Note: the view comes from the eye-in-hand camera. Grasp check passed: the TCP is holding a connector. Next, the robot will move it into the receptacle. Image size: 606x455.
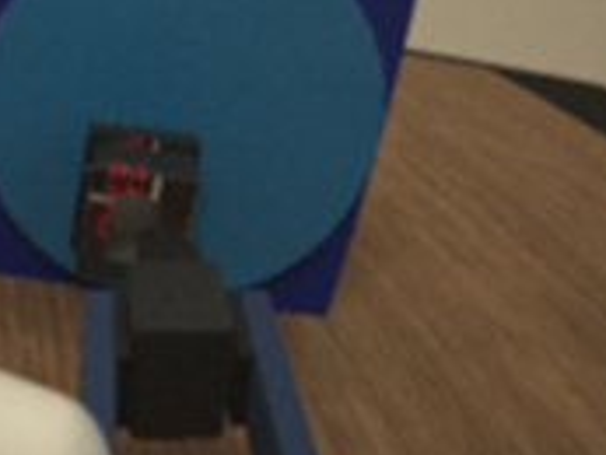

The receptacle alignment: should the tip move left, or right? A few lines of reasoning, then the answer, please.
Tip at [165, 272], receptacle at [136, 230]
Gap along the axis ≈ 30.7 mm
Pushed straight in, it lands at [157, 208]
Its miss has a component of 23.7 px right
Scale that way ≈ 4.15 px/mm
Offset = 23.7 / 4.15 = 5.7 mm
=> Left
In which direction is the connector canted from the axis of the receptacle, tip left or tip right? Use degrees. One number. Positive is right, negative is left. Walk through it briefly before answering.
Tip at [165, 272]
30 mm back along its center line: [176, 356]
If it were straight, that would be at [176, 356]
The difference has a component of 0.0 px right
At about 5.77 px/mm, that's 0.0 / 5.77 = 0.0 mm
Its back end leans asin(0.0 / 30) = 0° that way
=> 0
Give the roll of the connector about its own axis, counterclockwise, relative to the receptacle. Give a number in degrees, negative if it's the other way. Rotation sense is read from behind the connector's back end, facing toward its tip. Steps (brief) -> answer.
Across its tip, its midline runs from [134, 271] to [197, 272]
Matched to the receptacle, that would run from [134, 267] to [196, 276]
So it's rolled about 9° counterclockwise
=> +9
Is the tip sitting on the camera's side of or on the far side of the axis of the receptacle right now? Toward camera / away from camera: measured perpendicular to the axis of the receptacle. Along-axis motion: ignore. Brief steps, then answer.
Tip at [165, 272], receptacle at [136, 230]
Gap along the axis ≈ 30.7 mm
Pushed straight in, it lands at [157, 208]
Its miss has a component of 18.9 px towards the camera
Scale that way ≈ 3.71 px/mm
Offset = 18.9 / 3.71 = 5.1 mm
=> Camera's side
